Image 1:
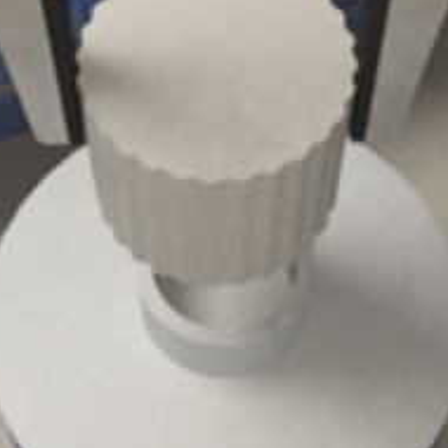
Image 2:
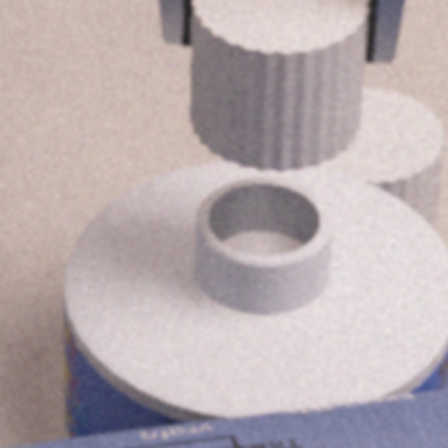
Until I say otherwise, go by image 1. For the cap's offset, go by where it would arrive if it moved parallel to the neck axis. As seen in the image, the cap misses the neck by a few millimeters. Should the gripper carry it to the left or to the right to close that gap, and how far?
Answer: To the right, 1.0 mm
